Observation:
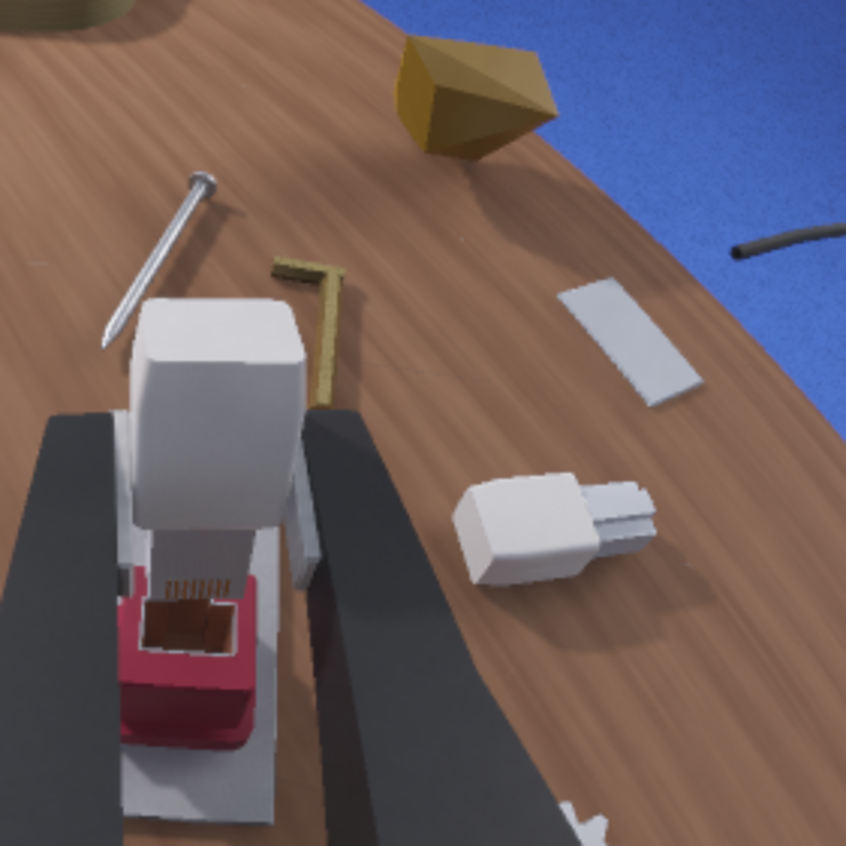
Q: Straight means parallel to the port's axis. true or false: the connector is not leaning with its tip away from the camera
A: true

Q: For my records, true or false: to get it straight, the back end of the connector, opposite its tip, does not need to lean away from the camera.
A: True

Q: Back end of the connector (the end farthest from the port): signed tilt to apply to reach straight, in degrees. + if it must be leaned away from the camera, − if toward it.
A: -12°

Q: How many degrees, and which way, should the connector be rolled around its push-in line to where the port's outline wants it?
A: 6° clockwise.
